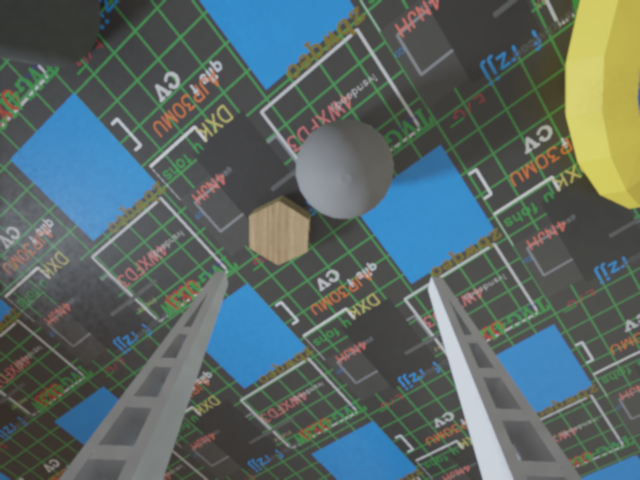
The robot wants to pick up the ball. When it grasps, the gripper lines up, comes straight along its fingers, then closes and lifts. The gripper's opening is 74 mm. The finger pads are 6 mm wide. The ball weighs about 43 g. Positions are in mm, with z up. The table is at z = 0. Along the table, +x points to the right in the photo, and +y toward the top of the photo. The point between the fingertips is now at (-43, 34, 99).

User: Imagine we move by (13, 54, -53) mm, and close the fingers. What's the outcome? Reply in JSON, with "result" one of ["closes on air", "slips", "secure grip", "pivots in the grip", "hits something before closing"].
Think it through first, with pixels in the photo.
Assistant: Open fingertips: (276, 121) and (439, 123)
Their height above the table: 46 mm
Way in: clear.
Between the pads: nothing. They close 4 mm to the side of it.
Answer: {"result": "closes on air"}
